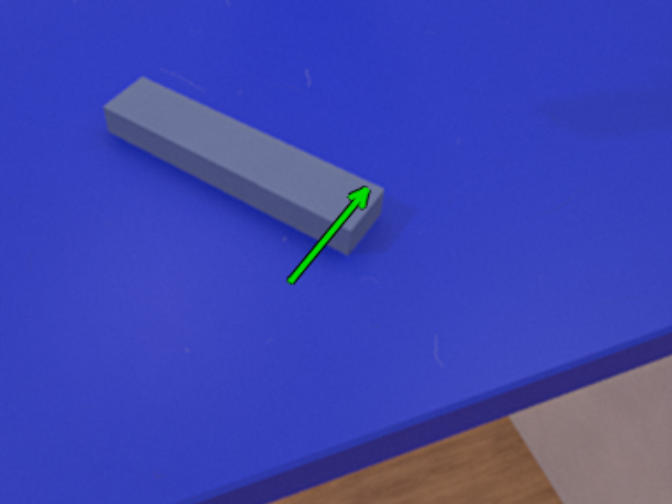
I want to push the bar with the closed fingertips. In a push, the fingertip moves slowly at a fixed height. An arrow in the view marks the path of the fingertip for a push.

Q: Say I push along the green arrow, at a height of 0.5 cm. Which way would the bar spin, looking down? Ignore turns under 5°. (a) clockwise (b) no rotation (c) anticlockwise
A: c
